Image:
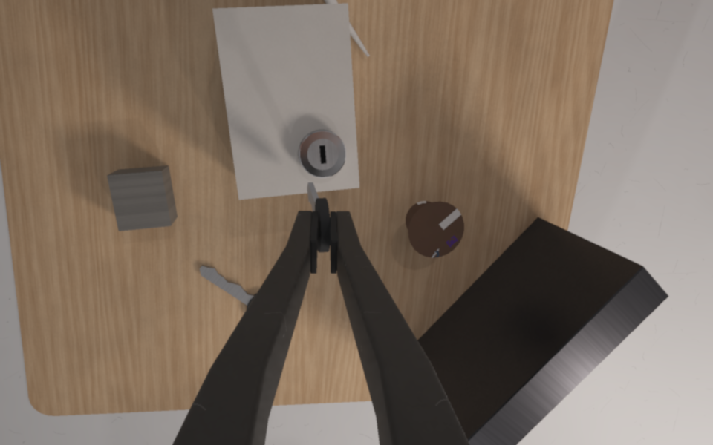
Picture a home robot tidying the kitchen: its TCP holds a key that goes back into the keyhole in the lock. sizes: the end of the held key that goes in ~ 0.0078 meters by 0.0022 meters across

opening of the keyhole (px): [322, 154]
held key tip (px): [309, 189]
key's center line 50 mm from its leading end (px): [324, 232]
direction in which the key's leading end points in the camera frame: [-0.19, -0.36, 0.91]
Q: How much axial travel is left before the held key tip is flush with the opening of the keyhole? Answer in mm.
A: Hard to tell when looking along the axis: about 1 to 23 mm. A look from the side would settle it.
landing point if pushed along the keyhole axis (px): [308, 186]
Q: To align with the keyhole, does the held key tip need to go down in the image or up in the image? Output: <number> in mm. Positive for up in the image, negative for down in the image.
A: 14.4
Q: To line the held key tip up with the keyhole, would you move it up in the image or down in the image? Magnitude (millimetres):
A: up, 14.4 mm
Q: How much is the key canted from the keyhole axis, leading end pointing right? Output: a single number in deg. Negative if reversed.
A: -0.9
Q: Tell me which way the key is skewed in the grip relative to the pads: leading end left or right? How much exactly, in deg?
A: left, 7.6°
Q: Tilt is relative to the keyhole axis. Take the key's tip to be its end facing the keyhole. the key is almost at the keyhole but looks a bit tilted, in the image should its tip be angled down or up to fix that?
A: its tip should be angled down.
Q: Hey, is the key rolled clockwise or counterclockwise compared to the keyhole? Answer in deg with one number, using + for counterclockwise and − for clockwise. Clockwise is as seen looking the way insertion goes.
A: -4.4
